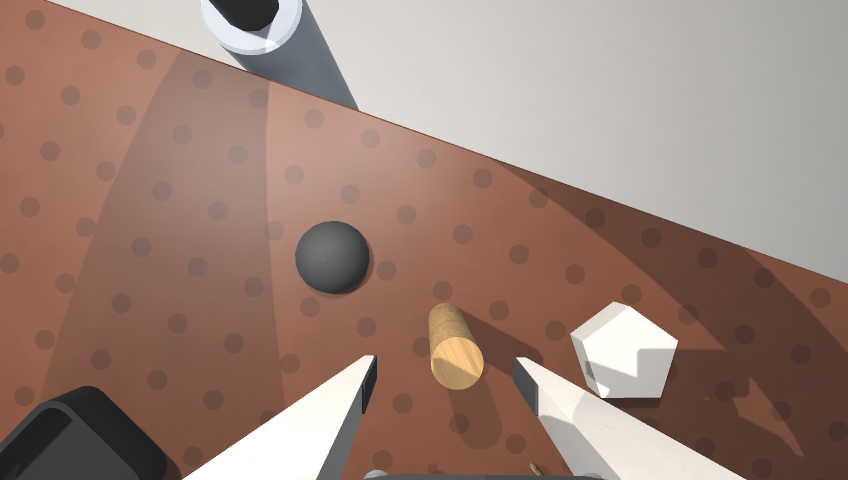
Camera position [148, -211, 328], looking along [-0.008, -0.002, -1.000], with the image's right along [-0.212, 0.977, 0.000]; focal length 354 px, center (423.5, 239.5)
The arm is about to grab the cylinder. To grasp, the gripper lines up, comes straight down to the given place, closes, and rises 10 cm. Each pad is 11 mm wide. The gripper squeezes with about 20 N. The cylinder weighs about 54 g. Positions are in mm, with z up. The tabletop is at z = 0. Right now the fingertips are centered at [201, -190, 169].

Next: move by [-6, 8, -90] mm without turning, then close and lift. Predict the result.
It slips out as the fingers close.

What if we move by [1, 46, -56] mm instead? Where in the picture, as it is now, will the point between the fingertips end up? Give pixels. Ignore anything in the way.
[513, 352]

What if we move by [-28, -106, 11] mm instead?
[214, 257]

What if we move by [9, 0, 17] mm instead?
[442, 405]

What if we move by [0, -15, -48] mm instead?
[415, 333]

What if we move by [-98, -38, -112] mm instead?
[415, 180]

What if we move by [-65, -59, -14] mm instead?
[353, 201]

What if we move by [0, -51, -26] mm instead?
[346, 329]

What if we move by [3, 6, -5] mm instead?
[455, 372]
